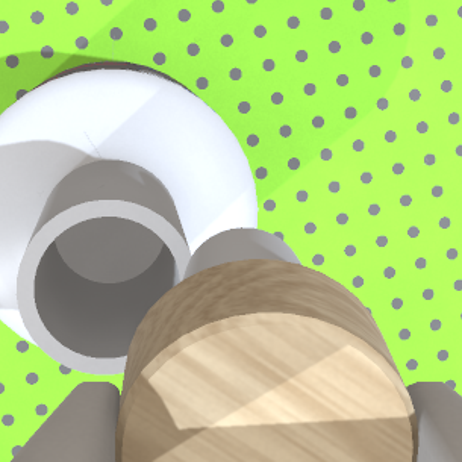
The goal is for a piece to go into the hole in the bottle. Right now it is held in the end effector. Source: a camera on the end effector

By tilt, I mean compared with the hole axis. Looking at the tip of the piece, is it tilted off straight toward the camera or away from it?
Toward
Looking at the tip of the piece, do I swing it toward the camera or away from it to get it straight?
Away
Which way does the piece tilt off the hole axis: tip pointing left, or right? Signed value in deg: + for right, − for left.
+7
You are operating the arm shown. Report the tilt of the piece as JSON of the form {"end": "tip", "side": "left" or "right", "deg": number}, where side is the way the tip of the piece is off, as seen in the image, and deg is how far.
{"end": "tip", "side": "right", "deg": 7}
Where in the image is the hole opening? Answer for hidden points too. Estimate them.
[107, 288]
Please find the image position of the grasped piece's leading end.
[243, 283]
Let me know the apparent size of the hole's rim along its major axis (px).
147 px
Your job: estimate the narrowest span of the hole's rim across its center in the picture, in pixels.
140 px
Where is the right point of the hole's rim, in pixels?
[178, 271]
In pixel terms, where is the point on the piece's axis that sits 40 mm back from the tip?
[263, 427]
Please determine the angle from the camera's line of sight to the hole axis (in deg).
19 degrees
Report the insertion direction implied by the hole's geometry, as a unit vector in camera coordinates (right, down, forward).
[-0.09, -0.09, 0.99]
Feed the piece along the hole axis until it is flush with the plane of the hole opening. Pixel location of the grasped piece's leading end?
[236, 268]
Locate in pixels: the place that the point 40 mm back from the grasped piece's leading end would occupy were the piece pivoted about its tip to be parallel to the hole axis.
[293, 383]
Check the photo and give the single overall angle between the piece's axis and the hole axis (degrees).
10 degrees
